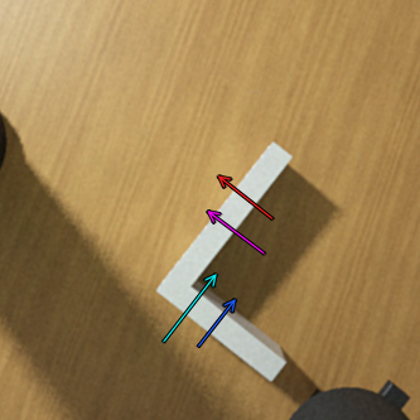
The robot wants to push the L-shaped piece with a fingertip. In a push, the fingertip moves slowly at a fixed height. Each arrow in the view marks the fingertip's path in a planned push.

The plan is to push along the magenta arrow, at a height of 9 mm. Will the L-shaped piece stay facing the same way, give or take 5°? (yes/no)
no
